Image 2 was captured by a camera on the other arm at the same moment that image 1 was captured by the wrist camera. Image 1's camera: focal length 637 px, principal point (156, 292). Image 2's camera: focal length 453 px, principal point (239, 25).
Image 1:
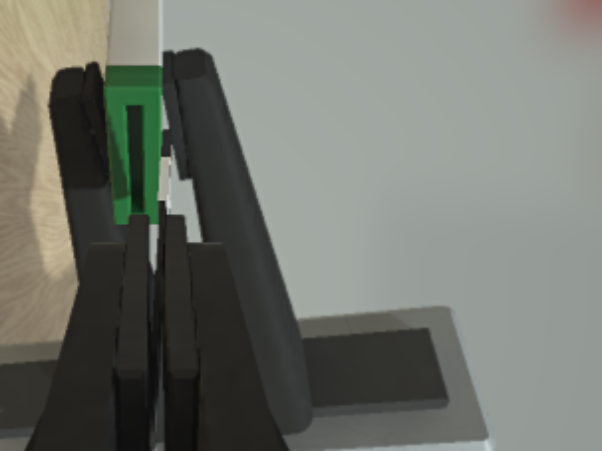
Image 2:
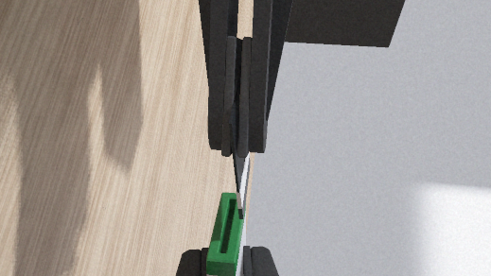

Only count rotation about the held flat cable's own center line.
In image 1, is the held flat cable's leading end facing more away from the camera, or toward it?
away

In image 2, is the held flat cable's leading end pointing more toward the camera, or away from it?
away

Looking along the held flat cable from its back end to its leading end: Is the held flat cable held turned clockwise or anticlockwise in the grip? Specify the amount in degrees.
0 degrees
